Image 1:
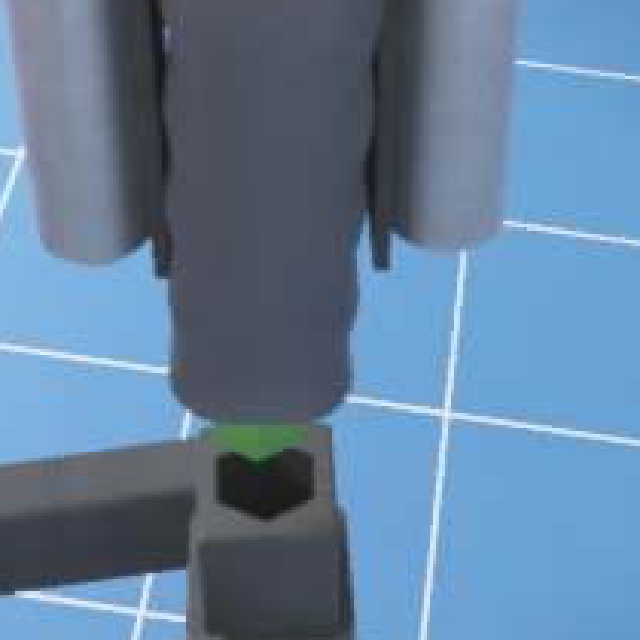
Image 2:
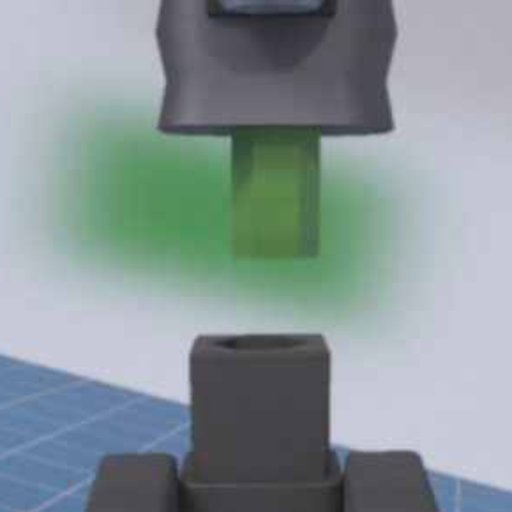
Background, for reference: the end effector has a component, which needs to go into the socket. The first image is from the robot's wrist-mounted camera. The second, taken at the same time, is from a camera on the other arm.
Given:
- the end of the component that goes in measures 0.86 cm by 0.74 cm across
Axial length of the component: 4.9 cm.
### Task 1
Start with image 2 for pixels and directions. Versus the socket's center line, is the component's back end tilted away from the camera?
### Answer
yes
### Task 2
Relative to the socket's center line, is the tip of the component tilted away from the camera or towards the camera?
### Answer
towards
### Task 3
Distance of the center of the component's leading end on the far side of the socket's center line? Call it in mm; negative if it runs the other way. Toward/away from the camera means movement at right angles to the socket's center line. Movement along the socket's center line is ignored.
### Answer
-1
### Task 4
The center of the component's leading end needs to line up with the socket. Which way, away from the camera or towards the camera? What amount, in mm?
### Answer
1 mm away
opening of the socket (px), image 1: [266, 476]
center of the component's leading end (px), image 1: [257, 424]
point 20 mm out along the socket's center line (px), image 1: [259, 309]
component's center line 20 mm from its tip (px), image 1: [262, 244]
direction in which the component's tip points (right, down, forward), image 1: [-0.05, 0.80, 0.59]
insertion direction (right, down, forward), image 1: [0.00, 0.81, 0.59]
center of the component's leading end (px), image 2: [275, 257]
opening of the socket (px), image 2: [259, 342]
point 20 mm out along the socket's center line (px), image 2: [257, 132]
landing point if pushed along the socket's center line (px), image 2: [275, 342]
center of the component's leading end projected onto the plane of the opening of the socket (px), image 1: [259, 491]
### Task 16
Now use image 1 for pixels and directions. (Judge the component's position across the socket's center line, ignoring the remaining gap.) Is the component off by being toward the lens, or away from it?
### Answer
Toward the lens, 2 mm.
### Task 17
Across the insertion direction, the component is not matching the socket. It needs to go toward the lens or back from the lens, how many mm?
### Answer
Back from the lens, 2 mm.
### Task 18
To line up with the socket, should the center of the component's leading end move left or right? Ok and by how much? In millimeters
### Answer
1 mm right
